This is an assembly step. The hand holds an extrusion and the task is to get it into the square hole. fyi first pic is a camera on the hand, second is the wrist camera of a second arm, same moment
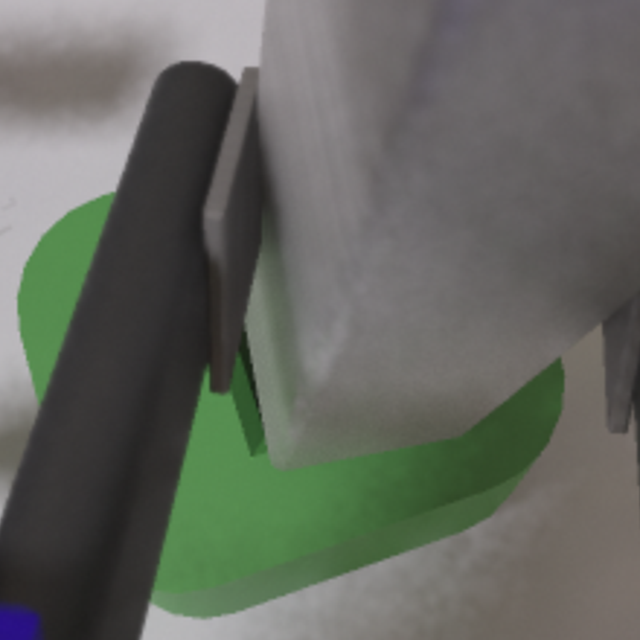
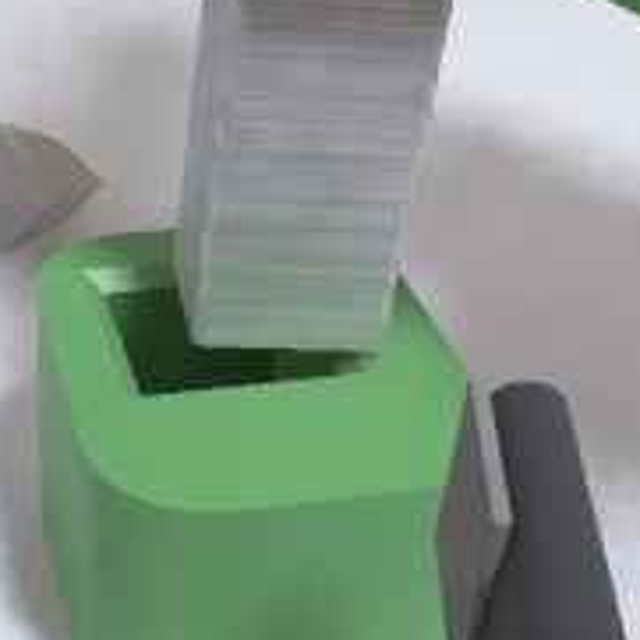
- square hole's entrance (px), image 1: (331, 300)
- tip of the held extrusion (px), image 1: (352, 352)
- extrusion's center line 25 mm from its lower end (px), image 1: (380, 299)
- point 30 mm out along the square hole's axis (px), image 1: (332, 204)
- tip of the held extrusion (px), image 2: (273, 301)
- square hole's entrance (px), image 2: (218, 319)
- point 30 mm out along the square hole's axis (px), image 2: (235, 54)
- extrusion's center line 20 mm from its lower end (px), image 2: (300, 126)
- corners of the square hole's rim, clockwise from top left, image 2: (103, 278), (283, 262), (342, 363), (143, 384)
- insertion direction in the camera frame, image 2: [-0.02, 0.82, 0.57]
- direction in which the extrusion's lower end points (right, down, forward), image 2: [-0.08, 0.86, 0.51]
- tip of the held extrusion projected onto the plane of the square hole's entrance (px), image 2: (272, 312)
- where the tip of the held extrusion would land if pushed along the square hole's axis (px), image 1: (352, 355)
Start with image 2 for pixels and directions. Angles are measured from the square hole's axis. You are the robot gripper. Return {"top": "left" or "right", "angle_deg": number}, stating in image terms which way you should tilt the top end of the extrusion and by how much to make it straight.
{"top": "left", "angle_deg": 3}
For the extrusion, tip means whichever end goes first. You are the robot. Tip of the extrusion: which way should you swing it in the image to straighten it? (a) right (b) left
a
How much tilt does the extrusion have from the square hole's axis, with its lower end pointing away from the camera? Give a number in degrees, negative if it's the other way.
-4
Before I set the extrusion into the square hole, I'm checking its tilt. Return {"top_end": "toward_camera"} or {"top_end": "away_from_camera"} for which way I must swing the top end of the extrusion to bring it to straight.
{"top_end": "toward_camera"}
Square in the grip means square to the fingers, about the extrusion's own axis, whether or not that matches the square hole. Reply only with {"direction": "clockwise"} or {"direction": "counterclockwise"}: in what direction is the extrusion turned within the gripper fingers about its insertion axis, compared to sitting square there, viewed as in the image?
{"direction": "counterclockwise"}
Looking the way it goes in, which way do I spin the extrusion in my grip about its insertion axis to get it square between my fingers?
Clockwise
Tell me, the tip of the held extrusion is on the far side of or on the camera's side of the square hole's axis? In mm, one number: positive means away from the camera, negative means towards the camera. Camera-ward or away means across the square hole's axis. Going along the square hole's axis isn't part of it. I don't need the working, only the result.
2.1
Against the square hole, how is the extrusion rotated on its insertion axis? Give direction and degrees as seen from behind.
Clockwise 7°
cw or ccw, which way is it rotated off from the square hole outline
cw
